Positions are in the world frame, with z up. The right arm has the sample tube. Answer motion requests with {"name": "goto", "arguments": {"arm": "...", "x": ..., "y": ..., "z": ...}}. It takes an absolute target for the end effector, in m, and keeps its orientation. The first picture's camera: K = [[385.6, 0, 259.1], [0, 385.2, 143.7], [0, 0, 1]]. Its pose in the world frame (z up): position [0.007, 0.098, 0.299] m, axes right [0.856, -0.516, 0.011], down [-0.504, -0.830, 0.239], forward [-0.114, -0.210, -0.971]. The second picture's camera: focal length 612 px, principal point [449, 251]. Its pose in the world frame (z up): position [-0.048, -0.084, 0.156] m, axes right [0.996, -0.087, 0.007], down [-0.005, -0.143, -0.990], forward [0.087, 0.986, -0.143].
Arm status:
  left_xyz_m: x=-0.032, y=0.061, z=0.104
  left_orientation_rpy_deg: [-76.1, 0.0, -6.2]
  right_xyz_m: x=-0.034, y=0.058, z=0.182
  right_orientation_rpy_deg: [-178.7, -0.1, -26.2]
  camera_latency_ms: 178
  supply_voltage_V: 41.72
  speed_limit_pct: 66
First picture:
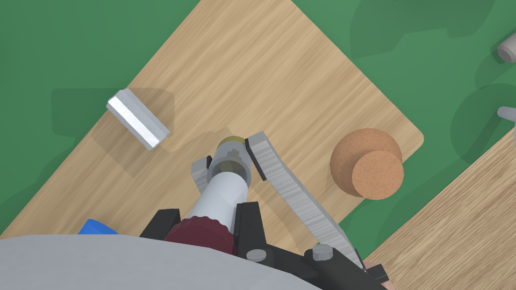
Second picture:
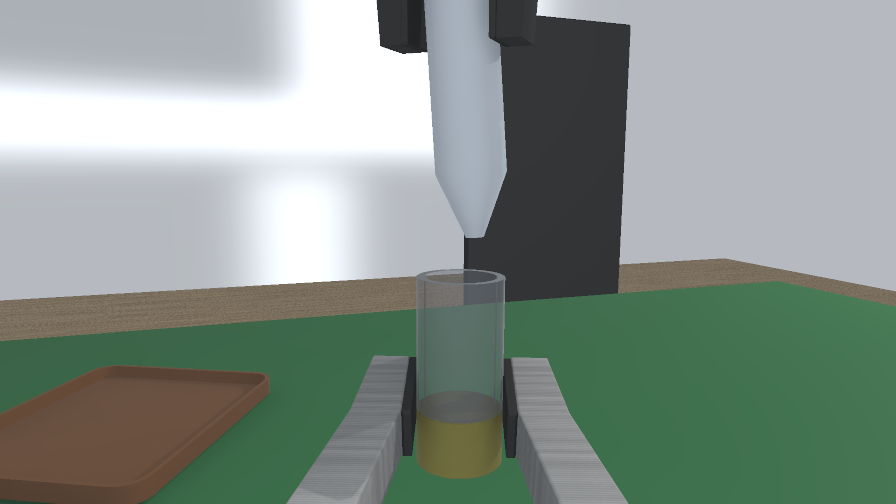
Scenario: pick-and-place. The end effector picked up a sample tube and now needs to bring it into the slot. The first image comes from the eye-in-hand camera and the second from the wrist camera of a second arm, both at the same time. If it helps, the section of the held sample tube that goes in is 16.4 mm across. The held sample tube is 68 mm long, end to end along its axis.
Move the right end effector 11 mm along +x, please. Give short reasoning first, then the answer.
Now at x=-0.034, y=0.058, z=0.182
Move by x=0.011, y=0.000, z=0.000
x: -0.034 + 0.011 = -0.023
y: 0.058 + 0.000 = 0.058
z: 0.182 + 0.000 = 0.182
Answer: {"name": "goto", "arguments": {"arm": "right", "x": -0.023, "y": 0.058, "z": 0.182}}
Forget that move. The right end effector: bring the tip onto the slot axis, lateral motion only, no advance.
{"name": "goto", "arguments": {"arm": "right", "x": -0.037, "y": 0.057, "z": 0.182}}
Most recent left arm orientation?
[-76.1, 0.0, -6.2]
